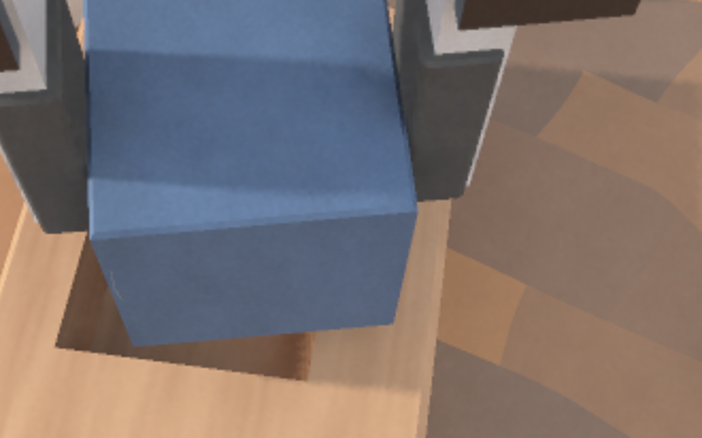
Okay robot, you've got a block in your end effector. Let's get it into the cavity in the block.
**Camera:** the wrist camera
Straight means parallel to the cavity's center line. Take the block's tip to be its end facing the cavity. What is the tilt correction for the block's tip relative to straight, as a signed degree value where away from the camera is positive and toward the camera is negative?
-7°
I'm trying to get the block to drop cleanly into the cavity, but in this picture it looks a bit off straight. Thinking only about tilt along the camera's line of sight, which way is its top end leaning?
Toward the camera
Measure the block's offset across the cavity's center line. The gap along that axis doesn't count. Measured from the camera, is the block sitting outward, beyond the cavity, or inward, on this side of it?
Inward
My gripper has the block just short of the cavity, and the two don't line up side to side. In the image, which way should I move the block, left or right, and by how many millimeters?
Left, 9 mm
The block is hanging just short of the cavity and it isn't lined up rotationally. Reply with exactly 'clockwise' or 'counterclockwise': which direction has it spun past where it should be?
counterclockwise
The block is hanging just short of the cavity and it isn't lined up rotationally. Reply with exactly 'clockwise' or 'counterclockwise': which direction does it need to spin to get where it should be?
clockwise
